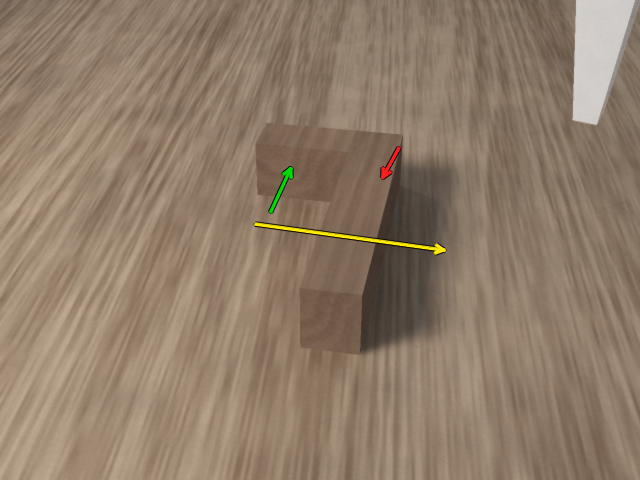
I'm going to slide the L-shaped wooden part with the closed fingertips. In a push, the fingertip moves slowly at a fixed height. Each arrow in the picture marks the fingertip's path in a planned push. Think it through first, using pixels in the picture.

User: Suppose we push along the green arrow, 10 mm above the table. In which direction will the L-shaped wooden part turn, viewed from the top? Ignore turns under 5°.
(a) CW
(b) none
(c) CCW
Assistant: Center of mass: (343, 210)
Path: (270, 211) to (290, 168)
Looking along the push, its line passes 41 mm left of the center of mass.
Pushing on the left turns it clockwise.
Answer: a
